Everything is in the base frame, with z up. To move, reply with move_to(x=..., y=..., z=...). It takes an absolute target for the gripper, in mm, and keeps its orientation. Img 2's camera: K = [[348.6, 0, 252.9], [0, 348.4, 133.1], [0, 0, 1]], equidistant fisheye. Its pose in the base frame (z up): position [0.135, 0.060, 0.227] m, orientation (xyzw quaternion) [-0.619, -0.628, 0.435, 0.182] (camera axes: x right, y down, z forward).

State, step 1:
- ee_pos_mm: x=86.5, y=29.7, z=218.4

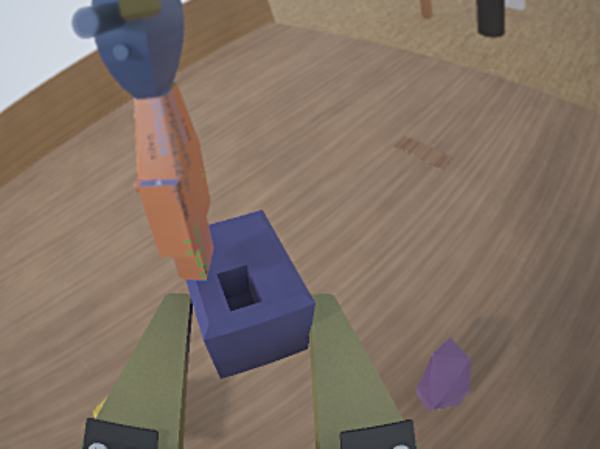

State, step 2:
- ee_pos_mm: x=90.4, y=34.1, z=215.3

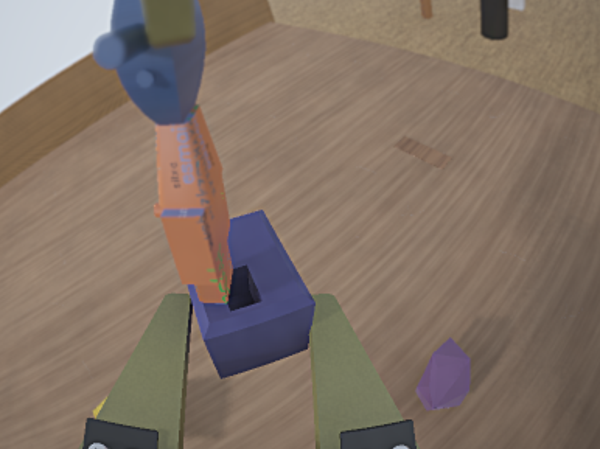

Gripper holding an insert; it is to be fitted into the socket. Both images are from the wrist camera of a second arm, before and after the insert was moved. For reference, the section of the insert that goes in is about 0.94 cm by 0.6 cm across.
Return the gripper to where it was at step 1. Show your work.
Now at x=90.4, y=34.1, z=215.3
Move by x=-3.9, y=-4.4, z=3.1
x: 90.4 - 3.9 = 86.5
y: 34.1 - 4.4 = 29.7
z: 215.3 + 3.1 = 218.4
Answer: move_to(x=86.5, y=29.7, z=218.4)
